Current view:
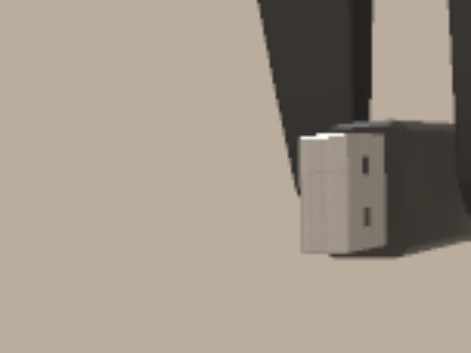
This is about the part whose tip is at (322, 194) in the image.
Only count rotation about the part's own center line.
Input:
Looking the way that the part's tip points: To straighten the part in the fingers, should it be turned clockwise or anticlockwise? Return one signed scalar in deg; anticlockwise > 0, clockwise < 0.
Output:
-5
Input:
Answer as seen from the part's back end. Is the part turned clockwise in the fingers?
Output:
No
